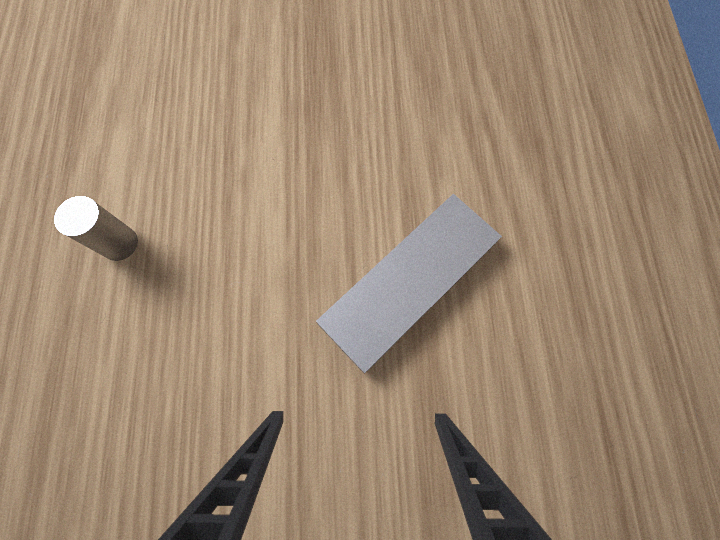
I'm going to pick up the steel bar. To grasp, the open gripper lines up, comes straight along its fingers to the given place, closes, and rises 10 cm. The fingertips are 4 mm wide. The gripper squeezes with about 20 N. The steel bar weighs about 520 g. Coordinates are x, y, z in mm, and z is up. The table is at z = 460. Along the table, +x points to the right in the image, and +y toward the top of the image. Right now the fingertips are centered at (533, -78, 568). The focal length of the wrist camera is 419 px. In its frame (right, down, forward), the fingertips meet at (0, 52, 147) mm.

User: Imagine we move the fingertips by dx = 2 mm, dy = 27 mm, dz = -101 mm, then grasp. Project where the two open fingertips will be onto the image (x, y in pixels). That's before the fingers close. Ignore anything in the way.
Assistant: (318, 361) and (407, 362)

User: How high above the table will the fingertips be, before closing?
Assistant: 7 mm

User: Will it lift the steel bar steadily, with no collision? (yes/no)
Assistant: no

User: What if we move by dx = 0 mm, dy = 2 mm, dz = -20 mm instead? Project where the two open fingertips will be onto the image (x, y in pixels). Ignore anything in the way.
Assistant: (292, 409) and (426, 411)

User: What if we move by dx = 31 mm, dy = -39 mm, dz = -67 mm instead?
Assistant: (367, 496) and (479, 498)

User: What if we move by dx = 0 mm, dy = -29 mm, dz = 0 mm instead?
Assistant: (278, 508) and (439, 511)
